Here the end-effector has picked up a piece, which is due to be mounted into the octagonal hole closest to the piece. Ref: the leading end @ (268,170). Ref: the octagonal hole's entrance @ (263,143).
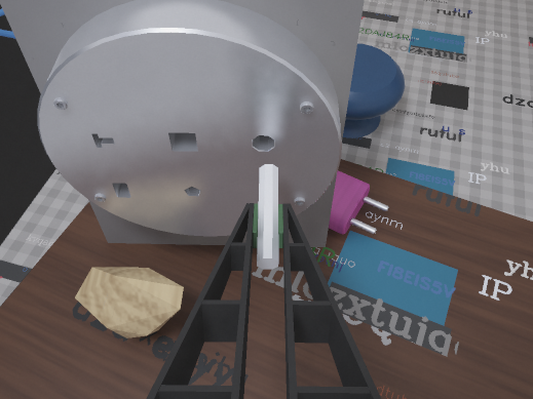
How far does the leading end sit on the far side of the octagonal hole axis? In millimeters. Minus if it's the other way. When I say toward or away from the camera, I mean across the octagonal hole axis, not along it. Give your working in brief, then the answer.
Leading end at (268,170), octagonal hole at (263,143)
Gap along the axis ≈ 7.7 mm
Pushed straight in, it lands at (269,156)
Its miss has a component of 12.5 px away from the camera
Scale that way ≈ 1.64 px/mm
Offset = 12.5 / 1.64 = 7.6 mm
=> 7.6
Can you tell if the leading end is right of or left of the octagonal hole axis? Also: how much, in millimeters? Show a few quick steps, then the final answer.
Leading end at (268,170), octagonal hole at (263,143)
Gap along the axis ≈ 7.7 mm
Pushed straight in, it lands at (269,156)
Its miss has a component of 6.5 px right
Scale that way ≈ 2.43 px/mm
Offset = 6.5 / 2.43 = 2.7 mm
=> 2.7 mm right
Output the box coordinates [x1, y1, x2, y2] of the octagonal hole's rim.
[252, 136, 274, 151]
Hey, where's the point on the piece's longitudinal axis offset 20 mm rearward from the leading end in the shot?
(268,209)
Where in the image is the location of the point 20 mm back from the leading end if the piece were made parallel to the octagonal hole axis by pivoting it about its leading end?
(267,210)
